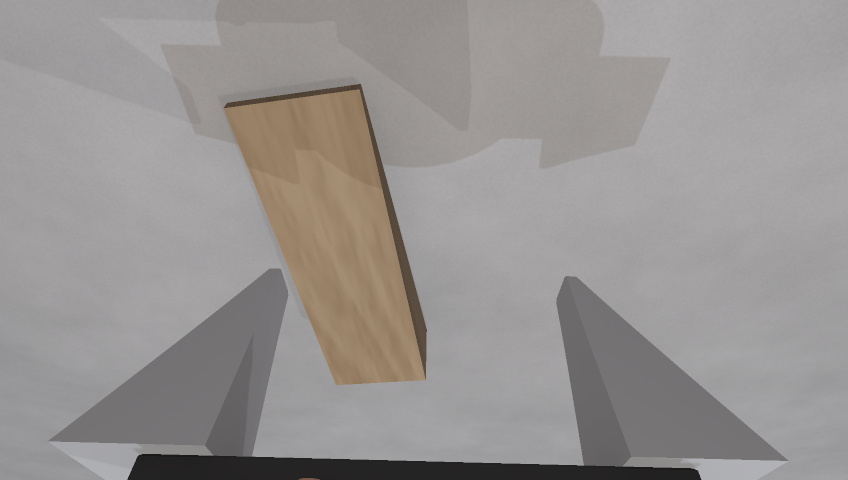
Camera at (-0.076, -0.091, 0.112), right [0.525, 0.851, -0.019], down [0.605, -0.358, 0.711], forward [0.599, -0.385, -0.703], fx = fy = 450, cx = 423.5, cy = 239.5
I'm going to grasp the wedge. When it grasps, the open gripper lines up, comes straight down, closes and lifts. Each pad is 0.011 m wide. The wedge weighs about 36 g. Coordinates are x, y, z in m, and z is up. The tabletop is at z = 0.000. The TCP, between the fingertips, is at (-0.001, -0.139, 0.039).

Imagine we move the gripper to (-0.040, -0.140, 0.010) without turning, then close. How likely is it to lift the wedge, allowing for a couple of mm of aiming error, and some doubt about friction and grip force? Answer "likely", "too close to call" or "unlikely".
unlikely
